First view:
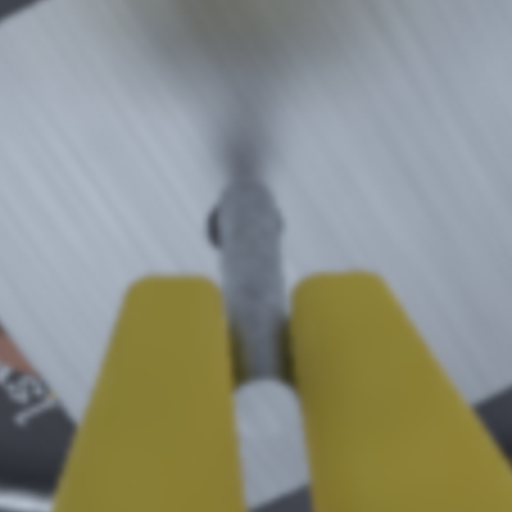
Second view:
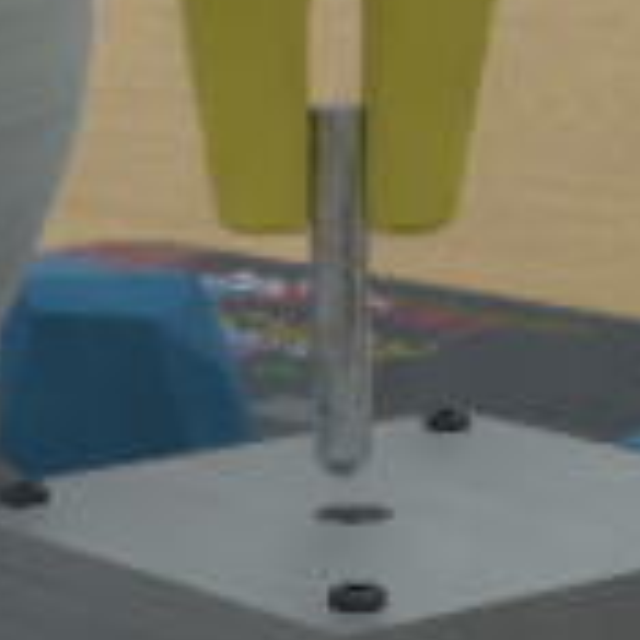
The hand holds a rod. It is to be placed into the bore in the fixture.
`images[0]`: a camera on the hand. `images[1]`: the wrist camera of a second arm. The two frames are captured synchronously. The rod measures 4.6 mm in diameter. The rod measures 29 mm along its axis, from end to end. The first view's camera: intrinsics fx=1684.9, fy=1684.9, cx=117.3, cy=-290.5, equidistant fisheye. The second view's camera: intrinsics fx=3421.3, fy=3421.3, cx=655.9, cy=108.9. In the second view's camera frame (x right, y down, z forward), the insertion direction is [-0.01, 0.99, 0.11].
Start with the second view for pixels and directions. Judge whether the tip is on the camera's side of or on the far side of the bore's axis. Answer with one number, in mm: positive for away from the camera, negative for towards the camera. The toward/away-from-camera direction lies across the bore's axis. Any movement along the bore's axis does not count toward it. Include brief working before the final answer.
The second view: tip at (344, 477), bore at (353, 514)
The first view: tip at (245, 192), bore at (244, 226)
Let g be the gap along the axis, d the offset away from the second view's camera, and s the offset to the right in the second view
s ≈ -0.7 mm
In the second view it looks 2.8 mm out along the axis: 0.97 g + 0.23 d = 2.8
In the first view it looks -2.8 mm out along the axis: 0.51 g - 0.83 d + 0.23 s = -2.8
Solving: g = 1.9 mm, d = 4.3 mm
So: 4.3
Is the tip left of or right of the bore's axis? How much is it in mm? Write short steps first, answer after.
Tip at (344, 477), bore at (353, 514)
Gap along the axis ≈ 1.9 mm
Pushed straight in, it lands at (344, 501)
Its miss has a component of 9.5 px left
Scale that way ≈ 13.02 px/mm
Offset = 9.5 / 13.02 = 0.7 mm
So: left, 0.7 mm
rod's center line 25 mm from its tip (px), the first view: (260, 373)
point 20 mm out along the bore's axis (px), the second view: (353, 255)
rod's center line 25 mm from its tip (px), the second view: (336, 158)
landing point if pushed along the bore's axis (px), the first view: (244, 180)
